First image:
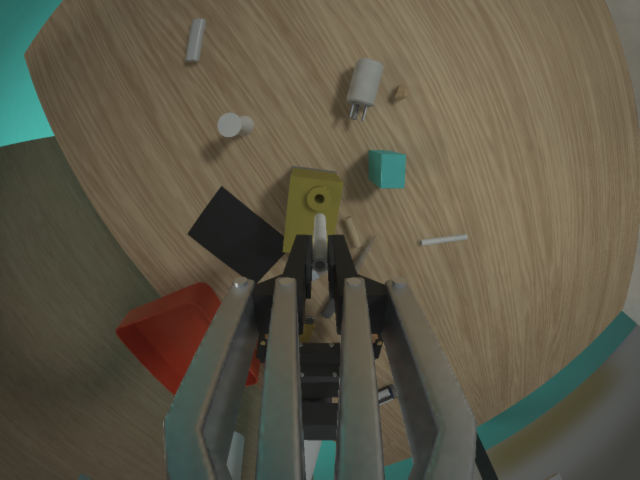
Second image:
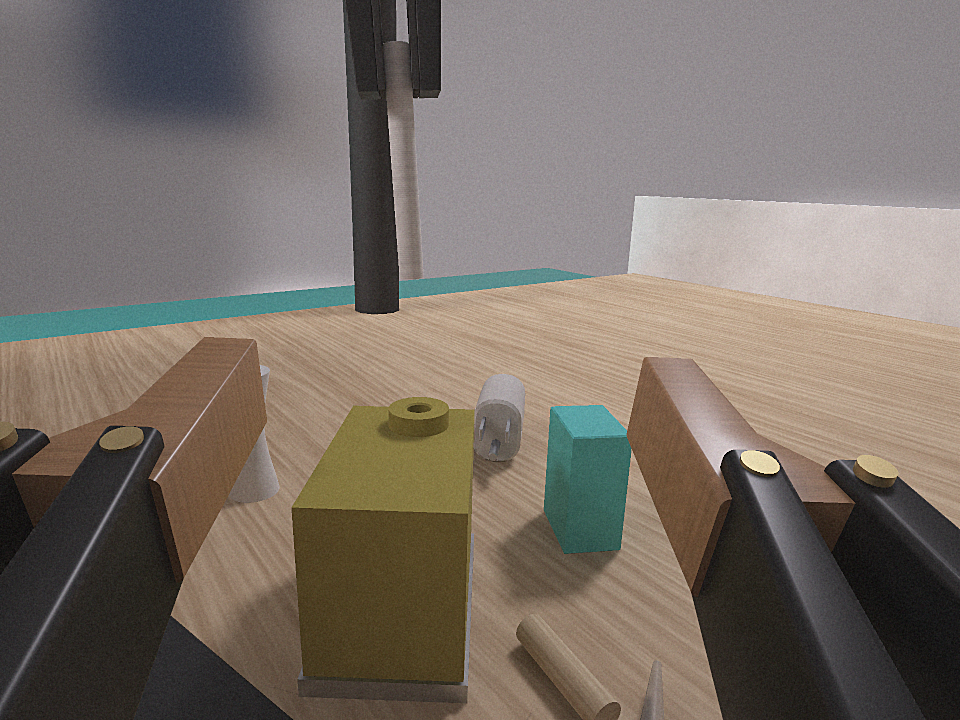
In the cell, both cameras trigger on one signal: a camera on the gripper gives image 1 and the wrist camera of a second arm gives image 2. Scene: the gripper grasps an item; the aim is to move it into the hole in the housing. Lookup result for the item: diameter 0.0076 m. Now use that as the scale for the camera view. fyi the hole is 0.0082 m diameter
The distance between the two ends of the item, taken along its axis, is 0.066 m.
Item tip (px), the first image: (319,218)
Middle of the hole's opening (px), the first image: (319,199)
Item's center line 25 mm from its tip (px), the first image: (319,232)
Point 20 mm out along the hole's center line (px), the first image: (320,205)
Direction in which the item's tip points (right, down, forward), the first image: [0.00, -0.39, 0.92]
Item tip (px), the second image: (411,277)
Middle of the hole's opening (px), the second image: (418,407)
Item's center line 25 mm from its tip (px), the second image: (406,195)
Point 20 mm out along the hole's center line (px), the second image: (418,351)
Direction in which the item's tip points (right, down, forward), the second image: [0.03, 0.96, 0.29]
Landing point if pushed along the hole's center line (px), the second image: (412,410)
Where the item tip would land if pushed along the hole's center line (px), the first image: (316,201)

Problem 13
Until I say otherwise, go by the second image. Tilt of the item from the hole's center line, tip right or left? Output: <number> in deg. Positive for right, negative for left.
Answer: +4

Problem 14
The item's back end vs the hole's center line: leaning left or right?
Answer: Left

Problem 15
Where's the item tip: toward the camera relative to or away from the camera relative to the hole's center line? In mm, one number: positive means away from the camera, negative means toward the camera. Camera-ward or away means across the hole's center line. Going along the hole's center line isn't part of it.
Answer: -2.2

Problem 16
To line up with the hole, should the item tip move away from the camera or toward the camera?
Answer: Away

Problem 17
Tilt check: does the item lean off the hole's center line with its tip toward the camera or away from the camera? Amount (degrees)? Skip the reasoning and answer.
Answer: 0°

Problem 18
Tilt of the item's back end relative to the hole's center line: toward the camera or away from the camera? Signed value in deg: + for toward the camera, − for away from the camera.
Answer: 0

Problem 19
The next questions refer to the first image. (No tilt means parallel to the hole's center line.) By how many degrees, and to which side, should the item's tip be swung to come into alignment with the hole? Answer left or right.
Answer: 4 degrees, left

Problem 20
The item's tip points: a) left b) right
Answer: b

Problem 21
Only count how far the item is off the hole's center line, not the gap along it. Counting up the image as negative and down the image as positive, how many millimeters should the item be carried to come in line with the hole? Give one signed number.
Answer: -2.2 mm

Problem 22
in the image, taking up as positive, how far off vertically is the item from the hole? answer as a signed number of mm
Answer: -2.2 mm
